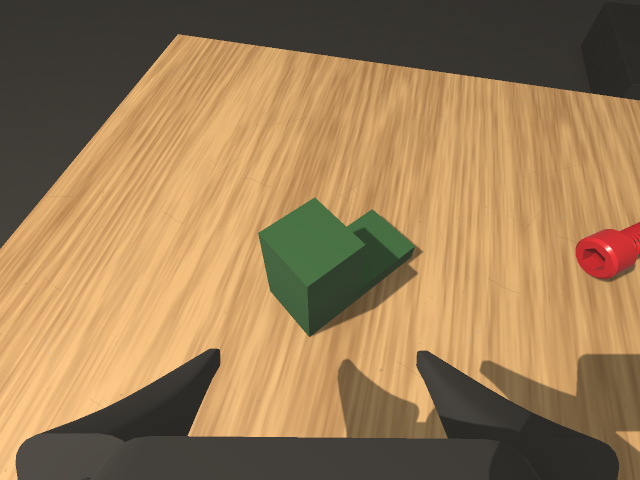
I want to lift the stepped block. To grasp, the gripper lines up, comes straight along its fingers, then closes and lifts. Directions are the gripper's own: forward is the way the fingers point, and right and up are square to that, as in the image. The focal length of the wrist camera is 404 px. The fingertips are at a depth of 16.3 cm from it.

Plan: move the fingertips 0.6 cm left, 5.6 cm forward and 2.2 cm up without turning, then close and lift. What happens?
It slips out as the fingers close.
